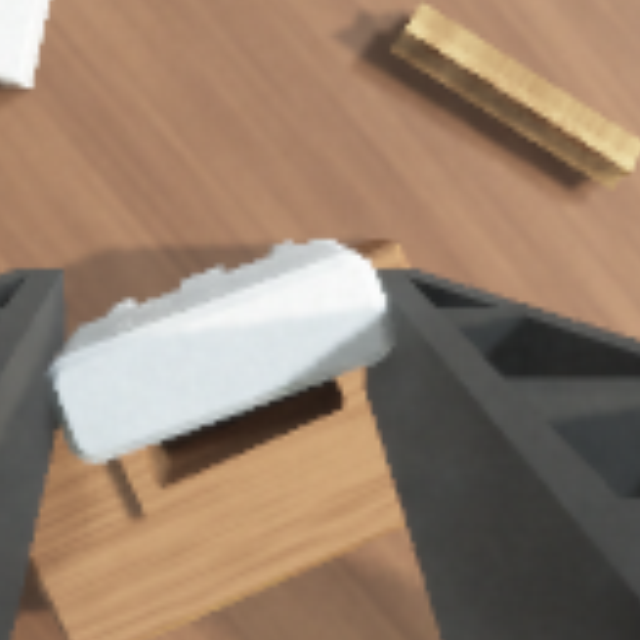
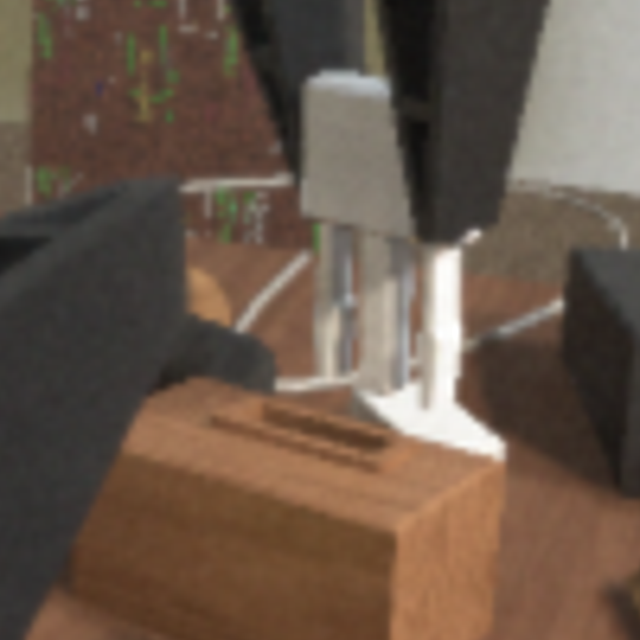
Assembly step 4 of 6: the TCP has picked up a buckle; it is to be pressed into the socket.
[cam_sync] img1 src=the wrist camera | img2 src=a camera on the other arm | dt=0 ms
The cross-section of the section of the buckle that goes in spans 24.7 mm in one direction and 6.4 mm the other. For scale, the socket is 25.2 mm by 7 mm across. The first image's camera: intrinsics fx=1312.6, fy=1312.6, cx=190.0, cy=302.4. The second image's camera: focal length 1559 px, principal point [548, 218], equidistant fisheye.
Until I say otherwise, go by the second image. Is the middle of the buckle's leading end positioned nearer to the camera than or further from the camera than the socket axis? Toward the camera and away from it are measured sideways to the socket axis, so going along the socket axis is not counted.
further
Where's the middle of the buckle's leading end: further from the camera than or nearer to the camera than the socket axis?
further
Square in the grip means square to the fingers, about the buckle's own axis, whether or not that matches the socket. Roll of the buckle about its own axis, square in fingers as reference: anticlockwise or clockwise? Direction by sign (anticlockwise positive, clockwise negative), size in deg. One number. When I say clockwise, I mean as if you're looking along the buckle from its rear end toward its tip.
20.3
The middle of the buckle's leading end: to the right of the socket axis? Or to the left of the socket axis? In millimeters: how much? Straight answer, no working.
10.4 mm right
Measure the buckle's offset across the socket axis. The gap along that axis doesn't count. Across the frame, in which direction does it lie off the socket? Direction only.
right
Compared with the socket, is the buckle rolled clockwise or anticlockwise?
clockwise
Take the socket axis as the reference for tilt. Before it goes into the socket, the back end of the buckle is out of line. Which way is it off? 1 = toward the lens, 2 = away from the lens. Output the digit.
1
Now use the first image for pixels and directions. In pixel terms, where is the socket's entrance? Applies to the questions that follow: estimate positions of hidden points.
[241, 422]
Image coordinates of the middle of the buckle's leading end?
[210, 298]
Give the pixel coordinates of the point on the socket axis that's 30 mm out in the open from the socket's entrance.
[247, 467]
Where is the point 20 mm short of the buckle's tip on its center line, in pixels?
[213, 318]
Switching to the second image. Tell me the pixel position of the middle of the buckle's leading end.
[383, 389]
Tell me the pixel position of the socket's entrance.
[314, 427]
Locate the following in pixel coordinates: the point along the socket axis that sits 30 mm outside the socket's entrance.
[324, 235]
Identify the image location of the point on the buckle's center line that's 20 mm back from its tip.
[387, 269]
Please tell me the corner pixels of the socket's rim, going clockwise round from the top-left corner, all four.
[233, 414], [260, 402], [398, 440], [374, 454]
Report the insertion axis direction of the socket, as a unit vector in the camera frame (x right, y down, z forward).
[-0.09, 0.97, 0.22]
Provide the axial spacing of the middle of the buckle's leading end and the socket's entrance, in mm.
2.6
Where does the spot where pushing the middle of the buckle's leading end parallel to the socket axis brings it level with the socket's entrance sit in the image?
[383, 405]
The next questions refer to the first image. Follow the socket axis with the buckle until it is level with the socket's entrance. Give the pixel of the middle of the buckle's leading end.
[210, 297]
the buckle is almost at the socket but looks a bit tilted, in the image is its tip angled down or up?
its tip is angled up.
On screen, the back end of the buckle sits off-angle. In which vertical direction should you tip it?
Up
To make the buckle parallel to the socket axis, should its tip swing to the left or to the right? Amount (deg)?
1.1 deg right
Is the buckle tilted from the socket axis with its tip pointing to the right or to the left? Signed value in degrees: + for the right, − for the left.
-1.1
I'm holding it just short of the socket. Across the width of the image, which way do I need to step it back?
To the right.
